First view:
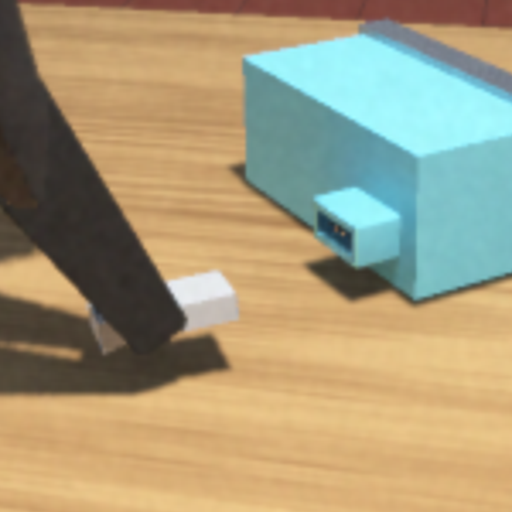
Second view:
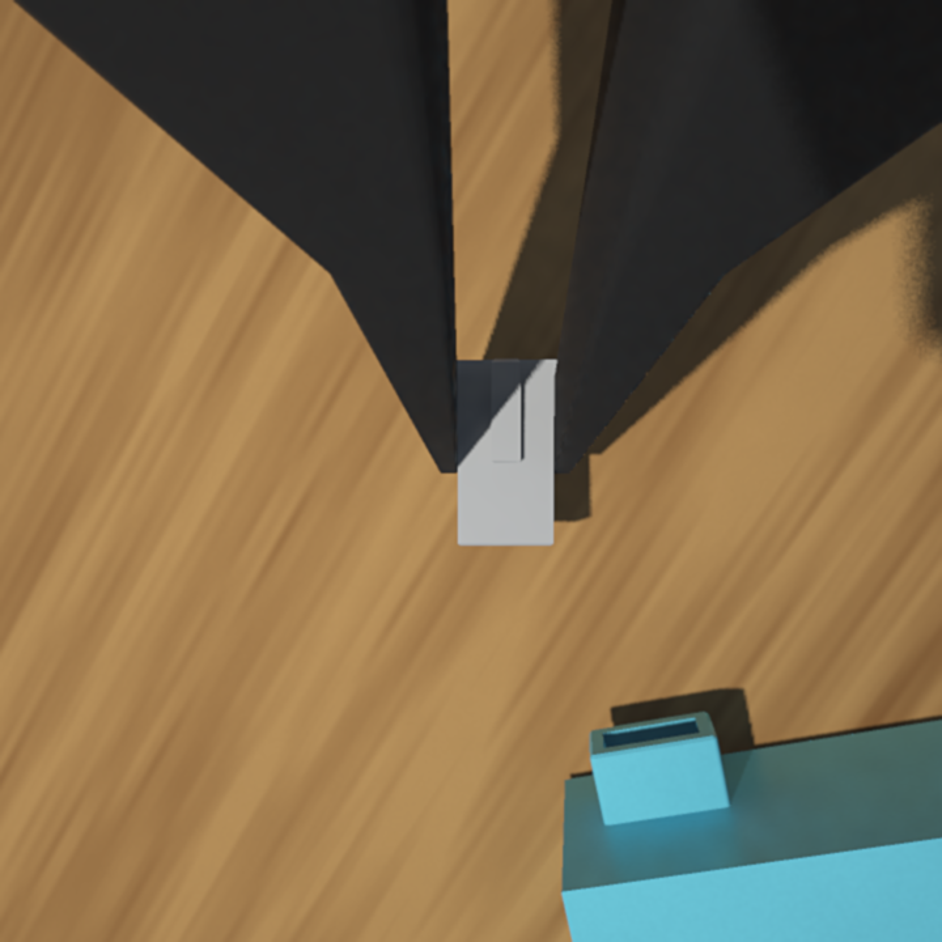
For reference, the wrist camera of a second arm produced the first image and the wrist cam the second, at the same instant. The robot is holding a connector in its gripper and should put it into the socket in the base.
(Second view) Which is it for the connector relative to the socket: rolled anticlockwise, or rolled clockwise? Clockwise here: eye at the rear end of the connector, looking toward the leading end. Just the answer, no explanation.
anticlockwise
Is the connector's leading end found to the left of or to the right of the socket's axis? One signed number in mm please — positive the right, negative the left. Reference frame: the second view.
-14.2
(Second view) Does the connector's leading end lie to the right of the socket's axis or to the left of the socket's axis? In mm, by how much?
left, 14.2 mm
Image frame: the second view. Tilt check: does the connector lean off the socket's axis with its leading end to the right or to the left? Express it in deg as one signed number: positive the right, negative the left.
-12
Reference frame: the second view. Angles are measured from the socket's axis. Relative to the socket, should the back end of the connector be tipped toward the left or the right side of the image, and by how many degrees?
Toward the left side, 12 degrees
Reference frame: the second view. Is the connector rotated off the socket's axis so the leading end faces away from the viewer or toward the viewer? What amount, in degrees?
toward, 4 degrees
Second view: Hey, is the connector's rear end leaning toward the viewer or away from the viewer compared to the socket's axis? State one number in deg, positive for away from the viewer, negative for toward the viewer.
+4
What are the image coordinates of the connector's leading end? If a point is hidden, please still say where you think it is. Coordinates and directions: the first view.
(229, 294)
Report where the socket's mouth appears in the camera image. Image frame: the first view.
(333, 232)
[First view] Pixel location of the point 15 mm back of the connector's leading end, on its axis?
(149, 311)
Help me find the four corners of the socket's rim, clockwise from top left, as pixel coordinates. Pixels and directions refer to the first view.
(317, 209), (351, 232), (351, 257), (317, 232)
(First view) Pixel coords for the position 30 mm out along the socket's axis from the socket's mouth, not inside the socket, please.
(198, 267)
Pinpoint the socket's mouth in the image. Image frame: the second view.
(649, 732)
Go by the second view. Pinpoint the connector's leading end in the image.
(504, 543)
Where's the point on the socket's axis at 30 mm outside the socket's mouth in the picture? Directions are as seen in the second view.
(606, 526)
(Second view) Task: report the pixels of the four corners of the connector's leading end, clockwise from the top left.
(458, 541), (550, 541), (553, 545), (457, 545)
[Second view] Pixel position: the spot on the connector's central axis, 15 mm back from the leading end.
(504, 435)
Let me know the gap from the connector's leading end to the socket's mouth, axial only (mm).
30.6 mm
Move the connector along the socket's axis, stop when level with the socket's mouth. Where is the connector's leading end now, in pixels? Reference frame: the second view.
(550, 751)
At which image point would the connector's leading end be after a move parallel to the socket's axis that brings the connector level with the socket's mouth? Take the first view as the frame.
(371, 256)
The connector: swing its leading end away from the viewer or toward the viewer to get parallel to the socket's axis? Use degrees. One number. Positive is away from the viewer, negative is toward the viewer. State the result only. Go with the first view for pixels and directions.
+13
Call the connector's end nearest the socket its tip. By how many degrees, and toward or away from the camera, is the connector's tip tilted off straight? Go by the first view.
13 degrees, toward the camera.
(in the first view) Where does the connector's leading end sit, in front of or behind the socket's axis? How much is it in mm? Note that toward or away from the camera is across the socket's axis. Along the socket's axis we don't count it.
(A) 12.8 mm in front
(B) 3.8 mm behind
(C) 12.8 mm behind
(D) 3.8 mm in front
A
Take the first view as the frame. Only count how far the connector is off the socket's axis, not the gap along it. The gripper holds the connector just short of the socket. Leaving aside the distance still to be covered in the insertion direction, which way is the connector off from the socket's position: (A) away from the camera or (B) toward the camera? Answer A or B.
B
